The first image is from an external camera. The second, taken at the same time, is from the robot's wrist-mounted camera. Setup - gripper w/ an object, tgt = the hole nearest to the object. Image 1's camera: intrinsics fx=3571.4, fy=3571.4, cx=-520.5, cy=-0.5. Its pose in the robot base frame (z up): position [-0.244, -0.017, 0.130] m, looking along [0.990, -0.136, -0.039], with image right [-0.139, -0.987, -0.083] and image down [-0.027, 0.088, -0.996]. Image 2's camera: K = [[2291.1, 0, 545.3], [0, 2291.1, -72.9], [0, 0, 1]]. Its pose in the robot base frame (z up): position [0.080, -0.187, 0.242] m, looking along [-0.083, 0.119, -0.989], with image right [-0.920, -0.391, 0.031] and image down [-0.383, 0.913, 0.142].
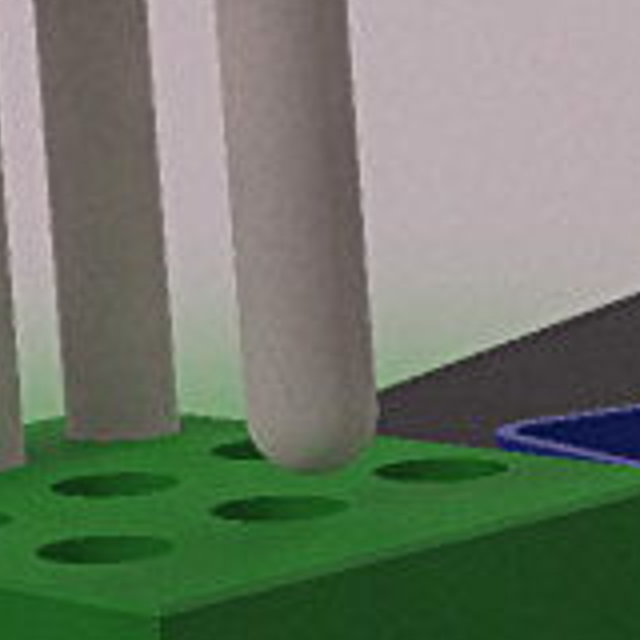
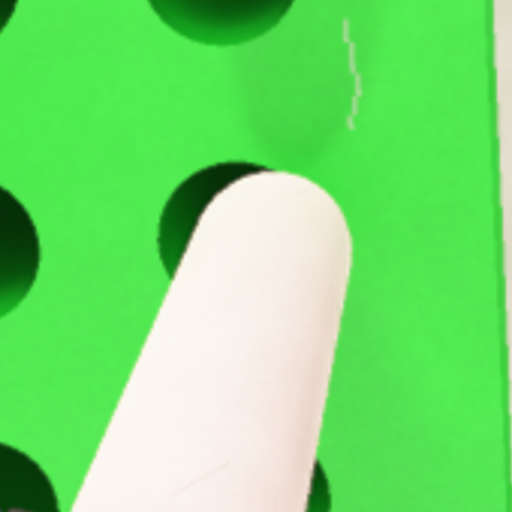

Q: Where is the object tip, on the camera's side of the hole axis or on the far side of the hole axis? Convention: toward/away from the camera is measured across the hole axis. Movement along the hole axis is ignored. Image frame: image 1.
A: Camera's side
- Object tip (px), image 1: (315, 474)
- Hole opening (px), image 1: (278, 508)
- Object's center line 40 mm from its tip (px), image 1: (283, 48)
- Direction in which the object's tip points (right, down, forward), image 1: [0.08, 1.00, 0.04]
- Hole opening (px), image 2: (236, 238)
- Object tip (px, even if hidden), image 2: (279, 230)
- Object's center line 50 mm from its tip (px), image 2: (205, 468)
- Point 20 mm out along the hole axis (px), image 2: (208, 315)
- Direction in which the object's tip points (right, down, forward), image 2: [-0.03, -0.14, 0.99]
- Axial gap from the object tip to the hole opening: 3.4 mm
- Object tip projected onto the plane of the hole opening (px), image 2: (282, 219)
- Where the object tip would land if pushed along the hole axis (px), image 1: (318, 510)
